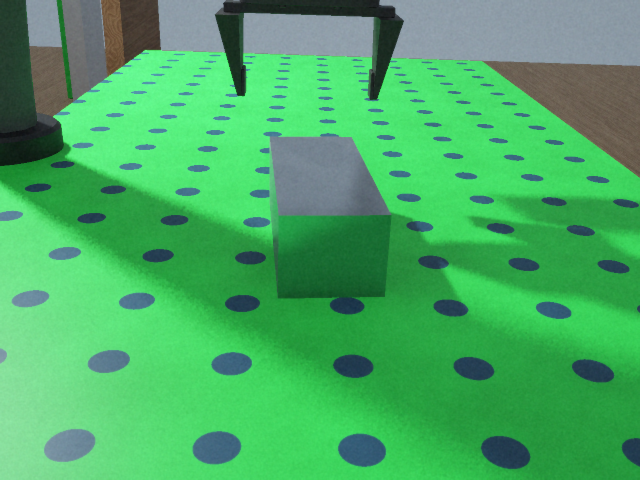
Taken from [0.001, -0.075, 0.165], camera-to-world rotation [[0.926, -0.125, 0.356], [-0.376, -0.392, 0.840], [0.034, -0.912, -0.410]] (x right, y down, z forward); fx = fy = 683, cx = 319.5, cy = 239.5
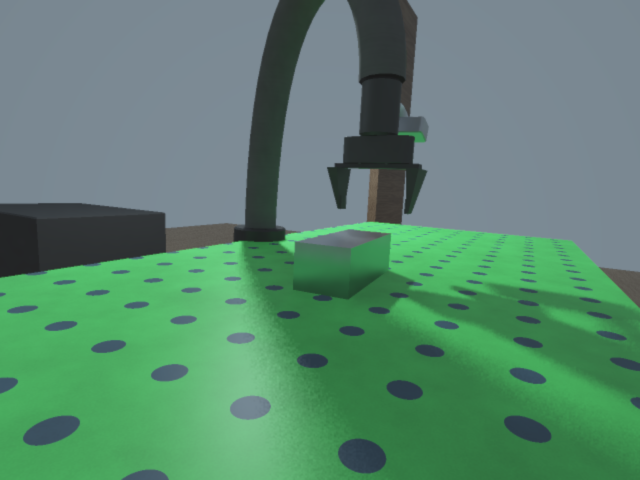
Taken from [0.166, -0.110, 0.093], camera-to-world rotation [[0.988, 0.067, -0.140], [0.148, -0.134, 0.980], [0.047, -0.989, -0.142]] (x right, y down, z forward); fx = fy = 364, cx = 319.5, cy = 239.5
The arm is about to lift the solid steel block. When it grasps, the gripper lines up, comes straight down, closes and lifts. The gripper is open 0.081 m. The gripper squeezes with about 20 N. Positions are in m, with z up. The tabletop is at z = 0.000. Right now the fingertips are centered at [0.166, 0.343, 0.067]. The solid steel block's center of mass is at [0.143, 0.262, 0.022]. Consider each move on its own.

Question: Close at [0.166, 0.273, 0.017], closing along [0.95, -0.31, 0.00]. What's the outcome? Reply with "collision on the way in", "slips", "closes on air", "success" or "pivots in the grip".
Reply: collision on the way in

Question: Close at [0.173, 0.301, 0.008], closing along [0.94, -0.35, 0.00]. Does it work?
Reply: No
